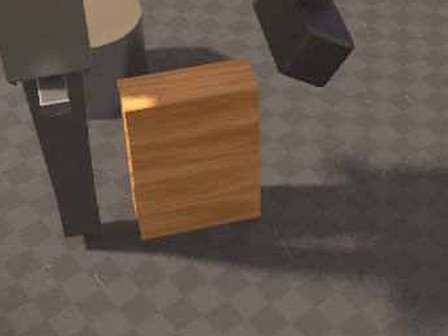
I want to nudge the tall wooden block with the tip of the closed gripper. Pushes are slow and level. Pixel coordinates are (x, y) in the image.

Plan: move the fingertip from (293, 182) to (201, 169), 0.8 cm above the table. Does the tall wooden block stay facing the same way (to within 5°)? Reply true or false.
false
